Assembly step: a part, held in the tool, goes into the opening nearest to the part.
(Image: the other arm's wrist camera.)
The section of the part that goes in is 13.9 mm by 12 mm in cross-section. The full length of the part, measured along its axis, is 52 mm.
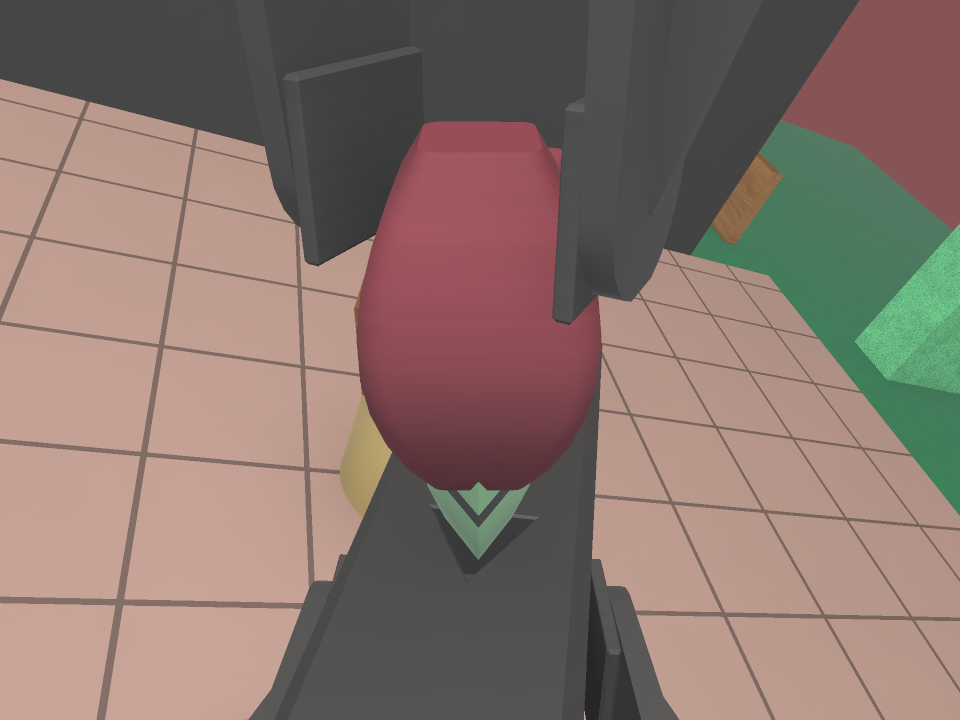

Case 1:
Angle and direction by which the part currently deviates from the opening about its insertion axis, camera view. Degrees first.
10° counterclockwise

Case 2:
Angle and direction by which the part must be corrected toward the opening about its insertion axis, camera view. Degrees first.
10° clockwise

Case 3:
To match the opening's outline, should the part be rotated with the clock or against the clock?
with
